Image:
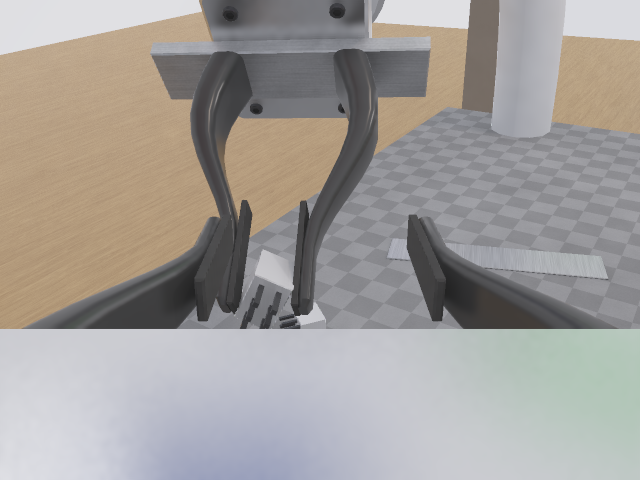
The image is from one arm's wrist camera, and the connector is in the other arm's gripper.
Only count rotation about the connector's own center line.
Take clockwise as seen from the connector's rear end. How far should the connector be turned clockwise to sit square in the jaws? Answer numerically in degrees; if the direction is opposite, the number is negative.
27
